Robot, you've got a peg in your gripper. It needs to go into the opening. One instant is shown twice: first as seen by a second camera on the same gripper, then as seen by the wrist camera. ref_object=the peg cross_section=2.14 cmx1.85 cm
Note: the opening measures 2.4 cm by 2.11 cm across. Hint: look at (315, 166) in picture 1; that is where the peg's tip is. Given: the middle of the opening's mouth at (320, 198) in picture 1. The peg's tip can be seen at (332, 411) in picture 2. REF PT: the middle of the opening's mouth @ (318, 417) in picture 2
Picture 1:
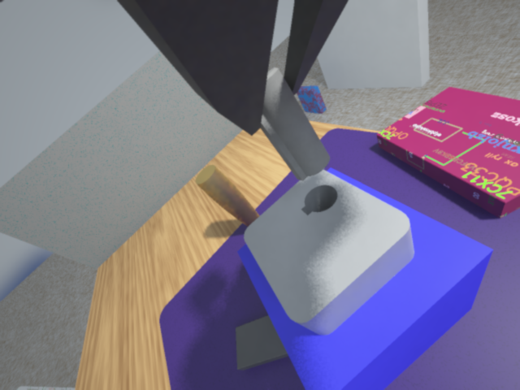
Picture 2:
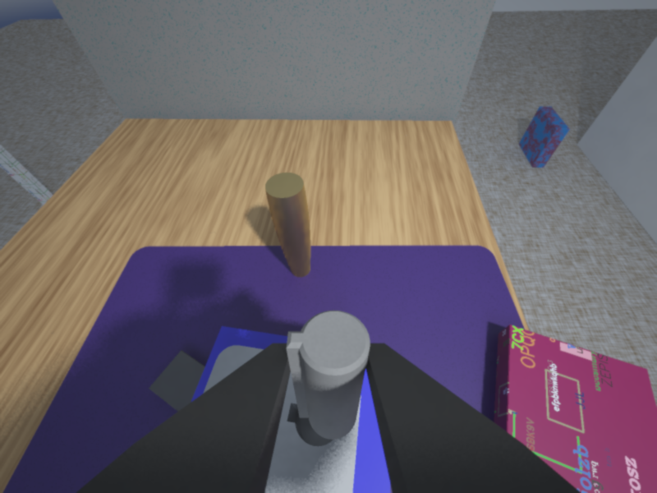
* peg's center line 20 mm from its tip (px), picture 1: (296, 137)
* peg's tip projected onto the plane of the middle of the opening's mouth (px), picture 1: (328, 190)
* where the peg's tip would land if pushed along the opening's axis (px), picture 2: (333, 419)
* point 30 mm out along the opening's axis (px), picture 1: (301, 165)

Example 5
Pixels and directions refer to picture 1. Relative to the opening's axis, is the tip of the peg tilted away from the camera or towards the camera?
towards

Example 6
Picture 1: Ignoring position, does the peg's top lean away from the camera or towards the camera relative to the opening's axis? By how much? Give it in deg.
10° away

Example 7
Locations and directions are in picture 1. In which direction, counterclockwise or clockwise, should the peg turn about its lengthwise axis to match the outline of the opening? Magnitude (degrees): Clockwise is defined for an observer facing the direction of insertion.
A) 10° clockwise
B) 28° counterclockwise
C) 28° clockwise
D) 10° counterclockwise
A

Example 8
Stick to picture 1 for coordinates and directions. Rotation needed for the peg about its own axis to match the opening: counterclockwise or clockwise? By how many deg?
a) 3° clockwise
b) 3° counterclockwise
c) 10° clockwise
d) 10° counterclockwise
c

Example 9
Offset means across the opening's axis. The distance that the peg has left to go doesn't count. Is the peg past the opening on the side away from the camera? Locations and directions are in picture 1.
Yes

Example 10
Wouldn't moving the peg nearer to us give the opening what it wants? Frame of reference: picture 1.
Yes
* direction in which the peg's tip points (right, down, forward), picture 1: [0.59, 0.67, 0.45]

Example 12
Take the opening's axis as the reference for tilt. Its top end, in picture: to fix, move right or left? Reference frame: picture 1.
right

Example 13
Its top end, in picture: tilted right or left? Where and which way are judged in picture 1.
left
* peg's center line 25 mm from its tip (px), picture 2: (333, 383)
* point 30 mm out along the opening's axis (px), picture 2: (313, 406)
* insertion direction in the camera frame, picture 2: [0.03, 0.61, 0.79]

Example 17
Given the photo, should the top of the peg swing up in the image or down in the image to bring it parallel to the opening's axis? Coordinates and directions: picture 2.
down
